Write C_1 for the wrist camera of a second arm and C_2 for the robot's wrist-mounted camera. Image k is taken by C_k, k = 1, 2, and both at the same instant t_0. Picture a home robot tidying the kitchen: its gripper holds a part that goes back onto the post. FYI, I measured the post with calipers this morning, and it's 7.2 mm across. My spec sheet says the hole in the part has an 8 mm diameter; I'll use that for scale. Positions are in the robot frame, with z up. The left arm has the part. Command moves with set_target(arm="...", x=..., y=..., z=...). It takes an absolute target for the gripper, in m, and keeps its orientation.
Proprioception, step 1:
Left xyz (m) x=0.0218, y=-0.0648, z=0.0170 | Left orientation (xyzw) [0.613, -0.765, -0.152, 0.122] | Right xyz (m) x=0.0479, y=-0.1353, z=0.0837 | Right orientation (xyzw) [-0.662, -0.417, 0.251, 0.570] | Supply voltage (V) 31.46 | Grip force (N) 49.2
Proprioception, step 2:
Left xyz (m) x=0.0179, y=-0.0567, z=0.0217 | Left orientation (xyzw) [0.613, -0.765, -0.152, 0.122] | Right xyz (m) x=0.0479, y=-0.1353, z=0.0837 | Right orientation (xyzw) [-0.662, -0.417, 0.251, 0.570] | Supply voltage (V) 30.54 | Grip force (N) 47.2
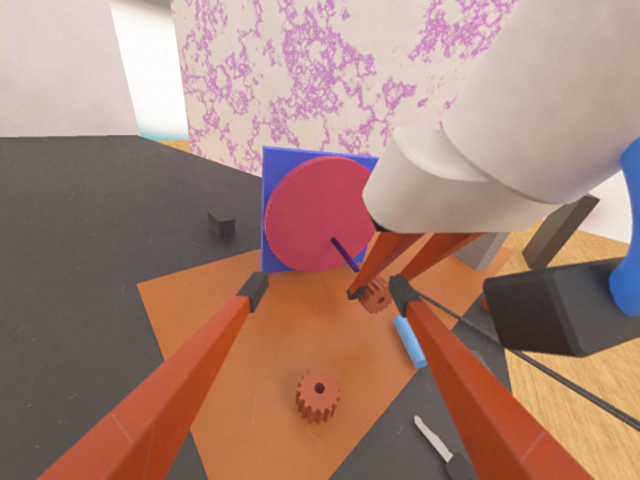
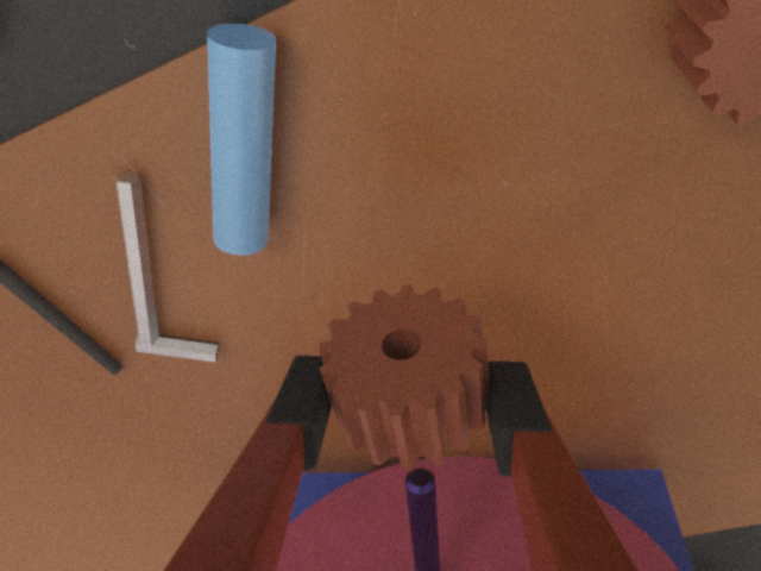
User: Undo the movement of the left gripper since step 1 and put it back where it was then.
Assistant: set_target(arm="left", x=0.0218, y=-0.0648, z=0.0170)

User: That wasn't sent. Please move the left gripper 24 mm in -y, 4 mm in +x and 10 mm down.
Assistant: set_target(arm="left", x=0.0219, y=-0.0807, z=0.0117)
